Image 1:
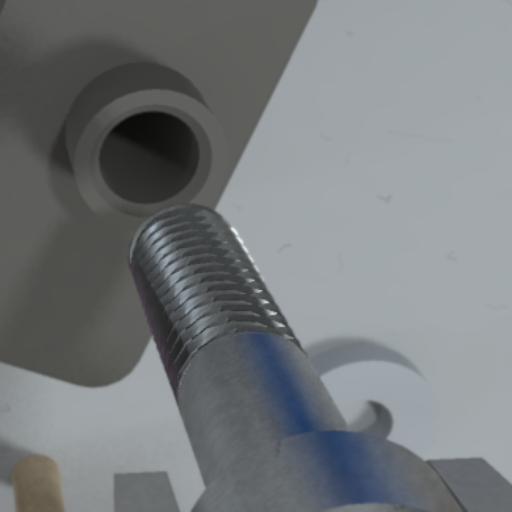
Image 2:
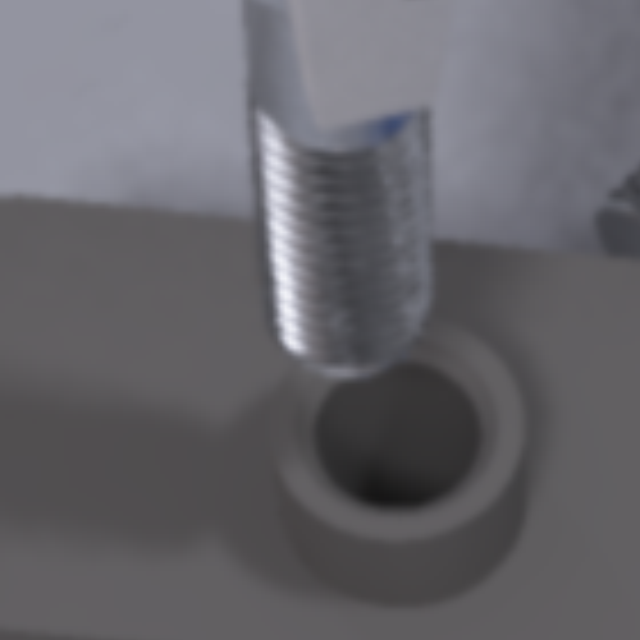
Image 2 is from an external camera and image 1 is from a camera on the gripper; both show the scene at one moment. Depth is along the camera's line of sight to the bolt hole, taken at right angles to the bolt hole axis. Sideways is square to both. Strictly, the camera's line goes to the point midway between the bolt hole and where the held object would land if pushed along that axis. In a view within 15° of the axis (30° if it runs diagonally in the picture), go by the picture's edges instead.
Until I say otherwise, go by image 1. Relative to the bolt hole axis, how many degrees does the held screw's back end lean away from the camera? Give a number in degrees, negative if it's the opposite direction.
-2
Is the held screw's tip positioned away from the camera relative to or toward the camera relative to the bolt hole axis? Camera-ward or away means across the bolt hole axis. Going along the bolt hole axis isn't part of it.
away
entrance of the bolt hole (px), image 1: [150, 162]
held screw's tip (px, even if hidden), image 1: [182, 251]
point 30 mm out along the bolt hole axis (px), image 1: [189, 247]
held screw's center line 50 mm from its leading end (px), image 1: [279, 464]
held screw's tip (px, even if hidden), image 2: [347, 306]
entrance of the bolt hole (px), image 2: [396, 426]
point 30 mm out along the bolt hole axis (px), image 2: [381, 260]
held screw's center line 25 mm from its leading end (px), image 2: [341, 151]
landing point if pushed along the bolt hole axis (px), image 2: [361, 438]
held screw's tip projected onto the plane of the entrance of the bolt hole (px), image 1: [152, 182]
